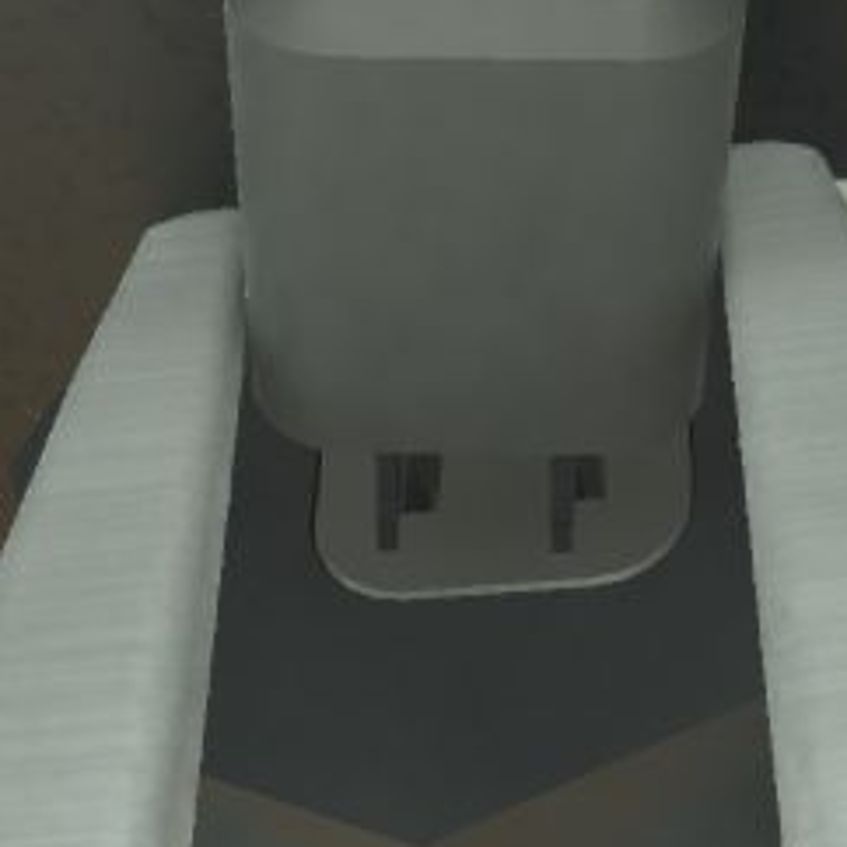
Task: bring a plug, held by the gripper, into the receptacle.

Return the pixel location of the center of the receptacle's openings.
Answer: (502, 463)
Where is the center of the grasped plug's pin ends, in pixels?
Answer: (474, 520)
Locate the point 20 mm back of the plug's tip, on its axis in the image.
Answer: (478, 339)
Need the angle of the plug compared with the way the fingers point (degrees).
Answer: 89
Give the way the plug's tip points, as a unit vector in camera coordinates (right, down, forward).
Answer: [-0.02, 0.76, 0.65]
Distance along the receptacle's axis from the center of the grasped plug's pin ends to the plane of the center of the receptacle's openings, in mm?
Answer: 1.4 mm
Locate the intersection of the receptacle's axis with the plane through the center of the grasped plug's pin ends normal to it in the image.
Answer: (499, 452)
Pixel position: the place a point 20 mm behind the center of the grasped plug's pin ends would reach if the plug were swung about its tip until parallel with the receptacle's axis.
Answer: (425, 342)
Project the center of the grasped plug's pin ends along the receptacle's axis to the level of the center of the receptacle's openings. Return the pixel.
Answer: (477, 531)
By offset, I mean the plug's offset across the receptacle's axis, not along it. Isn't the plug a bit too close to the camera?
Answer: Yes
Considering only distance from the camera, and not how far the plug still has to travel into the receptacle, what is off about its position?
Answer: It is too close to the camera
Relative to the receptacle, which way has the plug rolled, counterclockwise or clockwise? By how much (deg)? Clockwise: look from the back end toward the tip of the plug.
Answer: 2° counterclockwise
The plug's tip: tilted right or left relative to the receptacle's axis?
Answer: left
